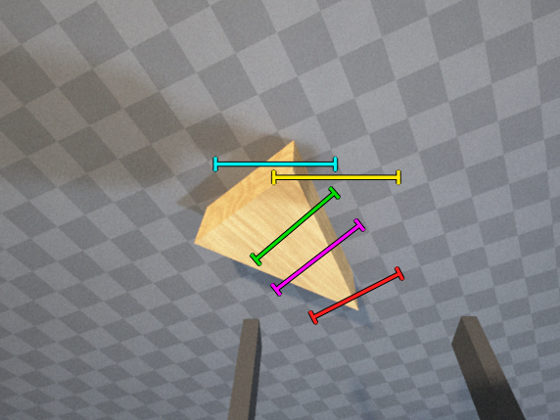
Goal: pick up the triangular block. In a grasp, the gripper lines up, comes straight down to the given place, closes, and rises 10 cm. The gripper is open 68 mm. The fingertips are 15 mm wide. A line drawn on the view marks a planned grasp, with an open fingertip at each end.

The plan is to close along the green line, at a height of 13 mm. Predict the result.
It's held firmly, and lifts cleanly.
